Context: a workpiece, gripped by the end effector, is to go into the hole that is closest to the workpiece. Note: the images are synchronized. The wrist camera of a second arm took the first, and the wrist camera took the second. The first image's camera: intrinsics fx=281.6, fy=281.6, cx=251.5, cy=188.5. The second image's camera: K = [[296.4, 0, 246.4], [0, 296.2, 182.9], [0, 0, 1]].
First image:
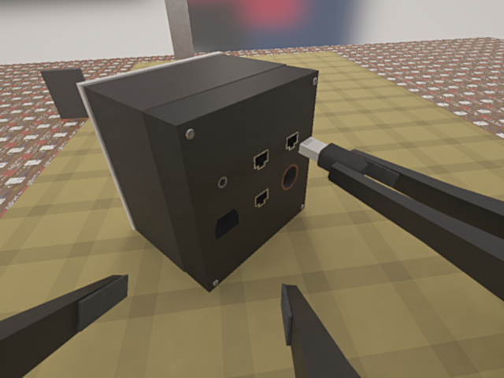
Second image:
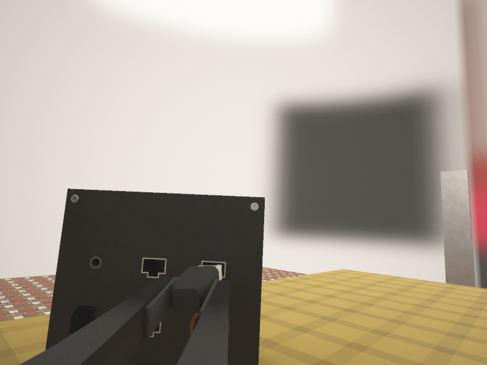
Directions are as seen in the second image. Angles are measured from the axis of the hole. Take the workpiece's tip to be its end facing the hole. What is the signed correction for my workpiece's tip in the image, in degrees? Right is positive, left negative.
-3°
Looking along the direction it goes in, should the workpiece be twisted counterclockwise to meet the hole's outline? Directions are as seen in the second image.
No.
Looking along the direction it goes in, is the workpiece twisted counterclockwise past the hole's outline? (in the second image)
Yes.
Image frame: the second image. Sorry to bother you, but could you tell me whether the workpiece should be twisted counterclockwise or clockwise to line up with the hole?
Clockwise
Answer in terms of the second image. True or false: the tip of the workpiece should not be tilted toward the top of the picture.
True
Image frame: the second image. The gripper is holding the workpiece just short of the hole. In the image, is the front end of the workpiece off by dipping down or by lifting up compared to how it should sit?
up
